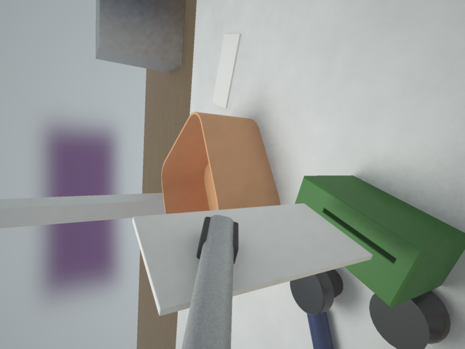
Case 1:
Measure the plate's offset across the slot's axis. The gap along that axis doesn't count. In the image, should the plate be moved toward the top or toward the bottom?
Bottom
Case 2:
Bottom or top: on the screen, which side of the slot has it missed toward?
top
